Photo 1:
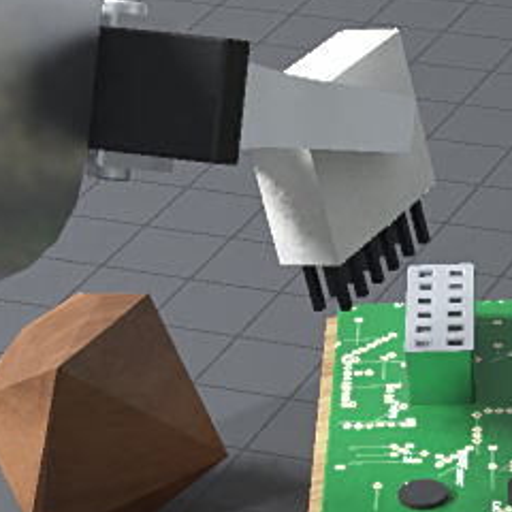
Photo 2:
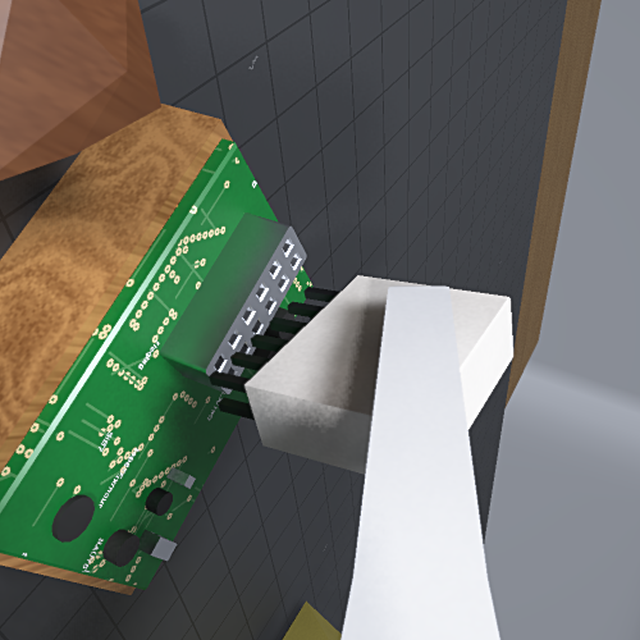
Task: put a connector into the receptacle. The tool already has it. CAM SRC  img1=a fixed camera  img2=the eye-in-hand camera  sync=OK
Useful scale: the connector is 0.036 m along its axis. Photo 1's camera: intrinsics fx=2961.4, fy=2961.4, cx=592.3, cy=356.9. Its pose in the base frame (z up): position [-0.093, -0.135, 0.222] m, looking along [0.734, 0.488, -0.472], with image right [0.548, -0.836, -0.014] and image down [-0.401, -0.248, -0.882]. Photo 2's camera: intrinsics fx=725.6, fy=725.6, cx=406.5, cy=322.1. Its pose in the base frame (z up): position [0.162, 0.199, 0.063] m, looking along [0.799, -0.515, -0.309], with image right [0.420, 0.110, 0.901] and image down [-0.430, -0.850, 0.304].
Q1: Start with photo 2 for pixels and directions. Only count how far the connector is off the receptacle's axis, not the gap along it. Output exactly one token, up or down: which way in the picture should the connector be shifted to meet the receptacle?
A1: up

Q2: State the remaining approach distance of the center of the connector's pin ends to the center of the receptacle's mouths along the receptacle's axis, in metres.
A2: 0.0105 m

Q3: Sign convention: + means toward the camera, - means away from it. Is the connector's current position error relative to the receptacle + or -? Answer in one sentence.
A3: The error is +.

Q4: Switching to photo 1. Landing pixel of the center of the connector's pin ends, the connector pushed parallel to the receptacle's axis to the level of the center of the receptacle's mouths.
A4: x=376, y=332

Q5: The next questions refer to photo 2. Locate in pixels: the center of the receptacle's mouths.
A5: x=260, y=309

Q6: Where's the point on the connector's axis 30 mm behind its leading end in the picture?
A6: x=433, y=378

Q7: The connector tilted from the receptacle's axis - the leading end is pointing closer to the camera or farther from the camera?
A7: farther

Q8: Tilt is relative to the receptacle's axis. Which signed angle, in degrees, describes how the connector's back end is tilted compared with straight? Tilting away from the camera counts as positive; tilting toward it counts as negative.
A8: -9°

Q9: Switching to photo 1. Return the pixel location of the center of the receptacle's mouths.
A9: x=440, y=306

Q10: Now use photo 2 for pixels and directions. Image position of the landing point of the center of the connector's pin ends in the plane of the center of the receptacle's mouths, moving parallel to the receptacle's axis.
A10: x=214, y=324

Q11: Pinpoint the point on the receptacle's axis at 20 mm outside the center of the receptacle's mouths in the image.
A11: x=355, y=343

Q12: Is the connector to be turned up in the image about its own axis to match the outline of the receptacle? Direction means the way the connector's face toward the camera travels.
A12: no

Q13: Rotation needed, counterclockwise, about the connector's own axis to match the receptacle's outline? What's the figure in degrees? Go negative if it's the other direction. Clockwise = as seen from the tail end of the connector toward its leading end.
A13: +28

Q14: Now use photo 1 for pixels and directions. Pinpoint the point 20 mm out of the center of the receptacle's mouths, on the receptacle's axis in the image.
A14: x=435, y=197

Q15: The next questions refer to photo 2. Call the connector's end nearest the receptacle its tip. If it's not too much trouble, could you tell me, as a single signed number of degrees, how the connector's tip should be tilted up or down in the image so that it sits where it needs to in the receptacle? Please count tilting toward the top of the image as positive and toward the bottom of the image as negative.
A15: +7°

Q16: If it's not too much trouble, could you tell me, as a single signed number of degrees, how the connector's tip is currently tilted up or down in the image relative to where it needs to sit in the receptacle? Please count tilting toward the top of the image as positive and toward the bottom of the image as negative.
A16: -7°

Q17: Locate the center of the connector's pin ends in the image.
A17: x=267, y=344

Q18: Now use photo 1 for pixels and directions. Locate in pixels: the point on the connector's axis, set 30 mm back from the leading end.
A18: x=329, y=103

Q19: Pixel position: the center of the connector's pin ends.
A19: x=373, y=275
